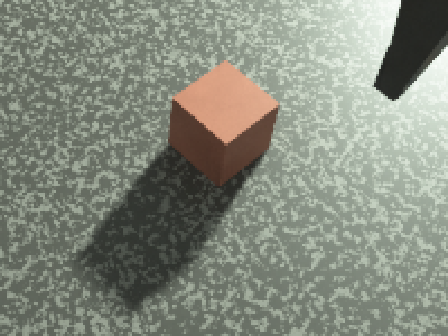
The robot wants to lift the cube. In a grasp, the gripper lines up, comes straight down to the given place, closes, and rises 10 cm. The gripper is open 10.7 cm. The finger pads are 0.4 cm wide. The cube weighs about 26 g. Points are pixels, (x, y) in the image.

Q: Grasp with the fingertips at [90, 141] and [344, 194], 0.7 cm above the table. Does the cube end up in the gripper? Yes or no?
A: No
